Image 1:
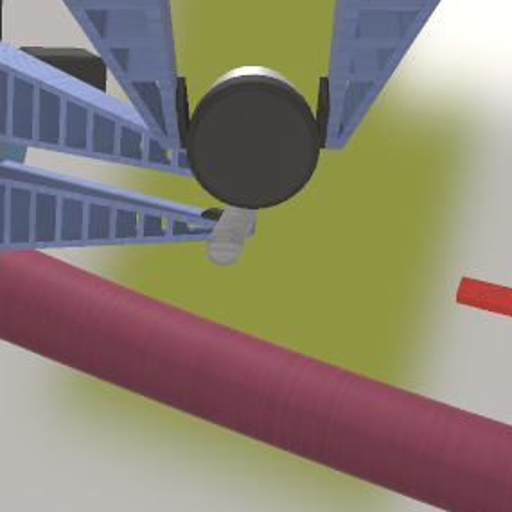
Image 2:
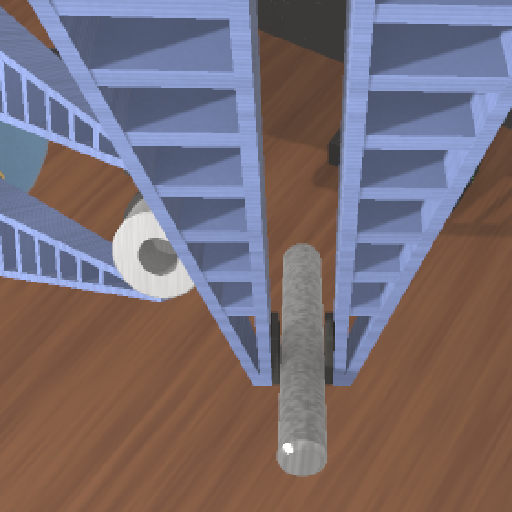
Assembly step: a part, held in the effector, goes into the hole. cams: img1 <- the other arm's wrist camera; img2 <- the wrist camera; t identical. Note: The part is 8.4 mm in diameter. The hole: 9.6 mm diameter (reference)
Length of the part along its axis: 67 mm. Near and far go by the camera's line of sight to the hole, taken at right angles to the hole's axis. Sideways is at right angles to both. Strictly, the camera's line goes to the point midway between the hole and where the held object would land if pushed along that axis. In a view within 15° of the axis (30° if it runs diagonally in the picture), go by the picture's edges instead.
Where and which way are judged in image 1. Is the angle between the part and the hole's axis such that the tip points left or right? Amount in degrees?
8° left

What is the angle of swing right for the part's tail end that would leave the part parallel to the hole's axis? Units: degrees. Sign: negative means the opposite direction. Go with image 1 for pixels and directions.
-8

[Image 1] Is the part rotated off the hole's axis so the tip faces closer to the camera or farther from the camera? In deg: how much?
4° closer

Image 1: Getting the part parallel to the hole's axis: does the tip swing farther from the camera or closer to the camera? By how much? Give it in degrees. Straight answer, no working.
4° farther

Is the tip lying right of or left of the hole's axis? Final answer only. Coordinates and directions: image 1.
left

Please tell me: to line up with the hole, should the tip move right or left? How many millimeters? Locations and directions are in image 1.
5.2 mm right

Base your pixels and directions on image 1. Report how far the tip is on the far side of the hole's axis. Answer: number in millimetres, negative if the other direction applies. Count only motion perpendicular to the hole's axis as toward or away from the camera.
+34.4

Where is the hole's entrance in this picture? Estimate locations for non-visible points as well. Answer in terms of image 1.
(252, 116)

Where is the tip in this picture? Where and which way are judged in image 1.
(222, 250)

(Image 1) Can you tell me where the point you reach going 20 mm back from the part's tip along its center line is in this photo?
(235, 225)

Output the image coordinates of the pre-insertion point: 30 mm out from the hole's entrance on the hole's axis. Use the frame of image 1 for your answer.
(252, 86)

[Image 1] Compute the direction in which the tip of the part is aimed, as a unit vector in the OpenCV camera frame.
[-0.10, 0.22, -0.97]

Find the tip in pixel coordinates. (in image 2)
(302, 257)

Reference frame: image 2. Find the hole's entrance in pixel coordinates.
(158, 256)

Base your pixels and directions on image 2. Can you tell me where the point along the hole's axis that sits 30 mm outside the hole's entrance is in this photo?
(127, 312)

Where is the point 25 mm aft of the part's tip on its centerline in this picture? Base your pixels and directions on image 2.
(302, 319)

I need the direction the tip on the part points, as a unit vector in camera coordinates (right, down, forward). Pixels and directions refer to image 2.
[-0.04, -0.64, 0.77]

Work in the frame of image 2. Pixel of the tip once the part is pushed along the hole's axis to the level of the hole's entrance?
(304, 246)

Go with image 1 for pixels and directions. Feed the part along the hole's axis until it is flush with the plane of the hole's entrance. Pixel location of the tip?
(221, 263)
